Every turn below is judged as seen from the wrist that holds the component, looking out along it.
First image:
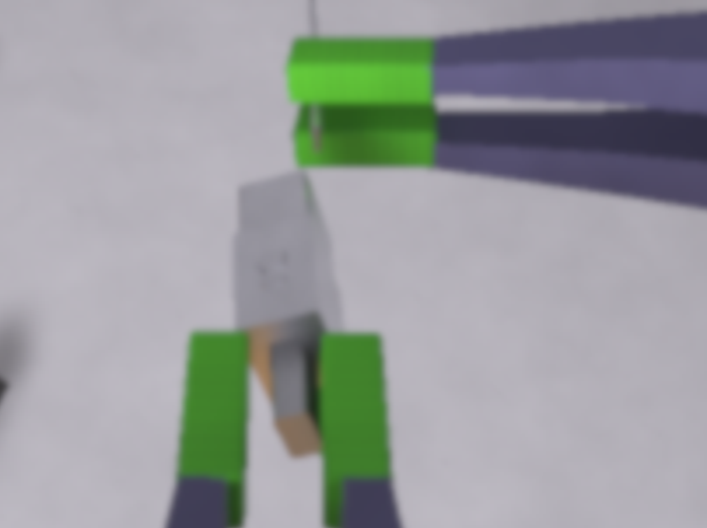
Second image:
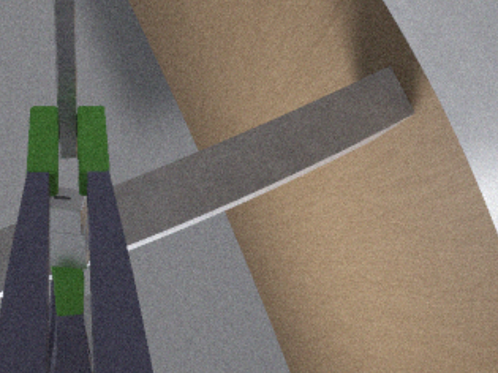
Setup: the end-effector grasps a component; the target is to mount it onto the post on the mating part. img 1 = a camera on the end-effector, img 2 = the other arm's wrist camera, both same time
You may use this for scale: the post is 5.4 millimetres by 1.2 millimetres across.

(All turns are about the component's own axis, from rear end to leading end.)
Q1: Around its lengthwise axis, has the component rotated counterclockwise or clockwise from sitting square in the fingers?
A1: Counterclockwise

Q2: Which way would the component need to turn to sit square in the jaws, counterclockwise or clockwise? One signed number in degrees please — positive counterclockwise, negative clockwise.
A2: -17
